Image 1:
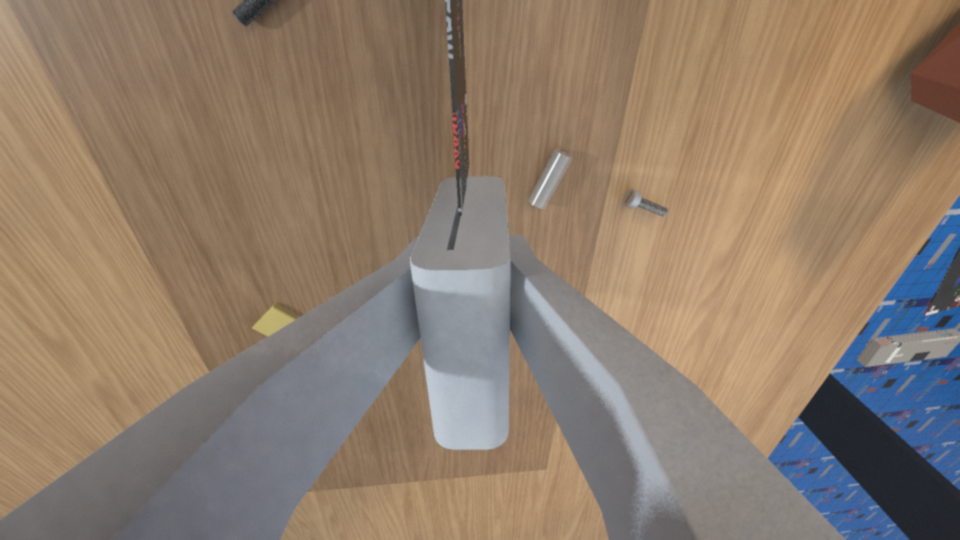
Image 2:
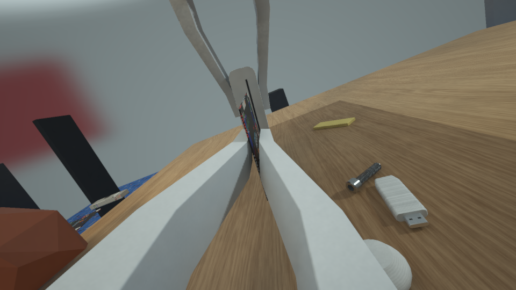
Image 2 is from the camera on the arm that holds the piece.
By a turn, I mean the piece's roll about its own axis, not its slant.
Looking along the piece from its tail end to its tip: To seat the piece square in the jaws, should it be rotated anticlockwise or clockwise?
clockwise
